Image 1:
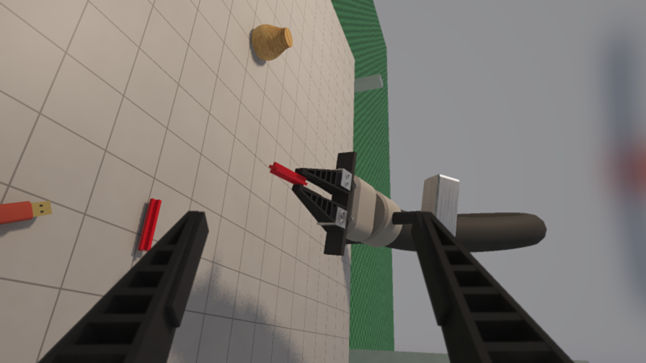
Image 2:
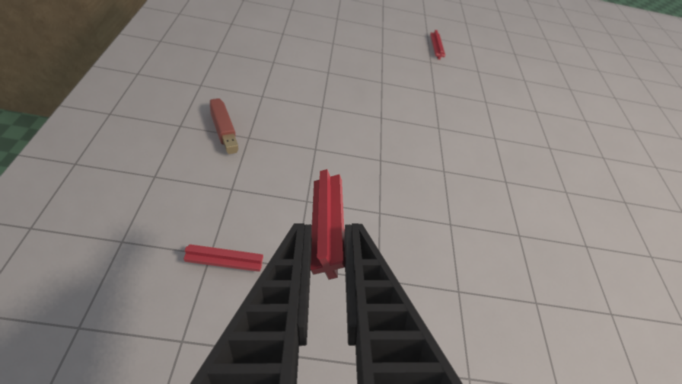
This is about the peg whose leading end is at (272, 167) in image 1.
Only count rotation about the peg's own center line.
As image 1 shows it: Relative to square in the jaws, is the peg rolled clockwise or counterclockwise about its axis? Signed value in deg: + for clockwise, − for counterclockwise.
19

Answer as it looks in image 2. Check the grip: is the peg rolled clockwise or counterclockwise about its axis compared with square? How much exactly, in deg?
counterclockwise, 19 degrees

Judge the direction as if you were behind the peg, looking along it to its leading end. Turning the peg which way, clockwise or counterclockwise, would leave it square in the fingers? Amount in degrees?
clockwise, 19 degrees
